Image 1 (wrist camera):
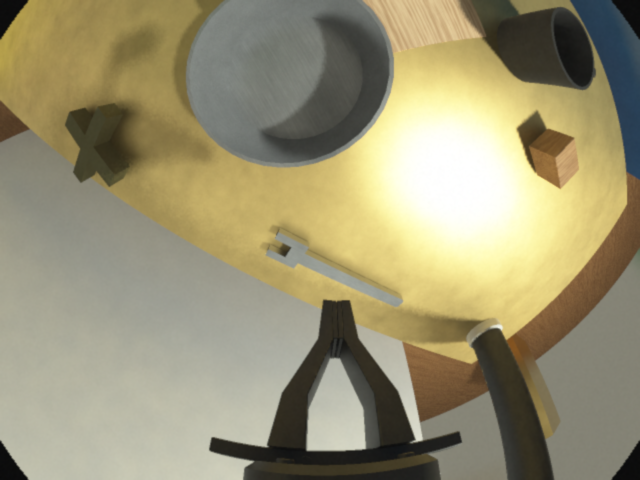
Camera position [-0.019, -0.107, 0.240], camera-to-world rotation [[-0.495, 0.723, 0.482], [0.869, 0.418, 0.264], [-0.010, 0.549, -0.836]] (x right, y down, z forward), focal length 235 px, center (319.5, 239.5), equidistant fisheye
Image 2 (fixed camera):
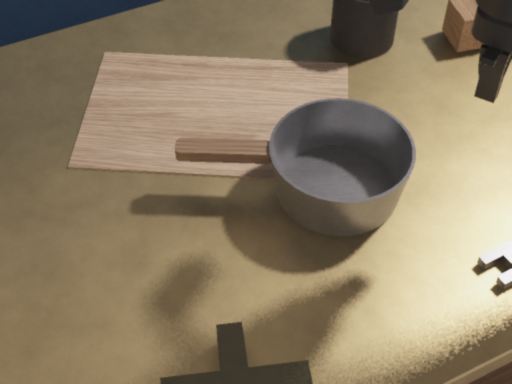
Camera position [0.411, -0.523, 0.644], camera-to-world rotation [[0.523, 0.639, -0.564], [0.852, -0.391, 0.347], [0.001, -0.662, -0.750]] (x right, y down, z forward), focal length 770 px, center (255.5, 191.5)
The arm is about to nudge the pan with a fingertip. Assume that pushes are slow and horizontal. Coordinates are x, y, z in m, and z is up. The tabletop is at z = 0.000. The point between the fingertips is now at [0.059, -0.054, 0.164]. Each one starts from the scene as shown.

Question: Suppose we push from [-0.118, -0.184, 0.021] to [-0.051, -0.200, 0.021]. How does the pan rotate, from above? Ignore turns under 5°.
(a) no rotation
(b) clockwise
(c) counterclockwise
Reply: c

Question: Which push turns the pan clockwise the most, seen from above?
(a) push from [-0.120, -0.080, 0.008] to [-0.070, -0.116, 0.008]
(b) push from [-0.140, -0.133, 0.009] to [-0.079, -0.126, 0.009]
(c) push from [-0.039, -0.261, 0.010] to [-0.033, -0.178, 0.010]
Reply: (b)
